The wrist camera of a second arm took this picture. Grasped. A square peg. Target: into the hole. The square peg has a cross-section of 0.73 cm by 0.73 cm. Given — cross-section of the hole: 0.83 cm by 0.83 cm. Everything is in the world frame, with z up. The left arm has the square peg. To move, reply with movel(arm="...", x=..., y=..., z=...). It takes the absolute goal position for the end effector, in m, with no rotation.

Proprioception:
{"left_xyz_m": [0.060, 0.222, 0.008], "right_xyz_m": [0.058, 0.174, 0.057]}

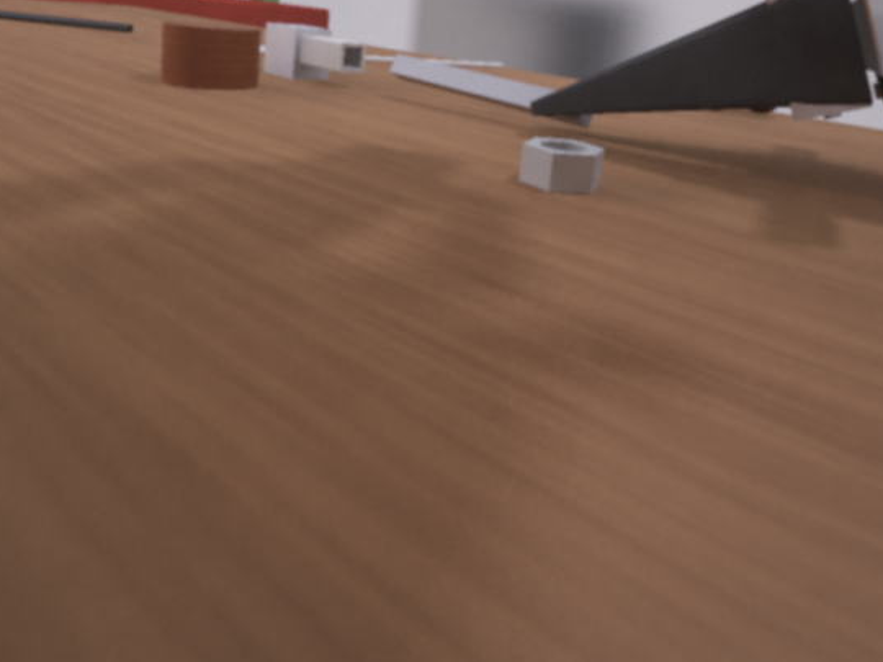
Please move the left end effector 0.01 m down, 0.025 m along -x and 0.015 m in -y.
movel(arm="left", x=0.035, y=0.207, z=-0.002)
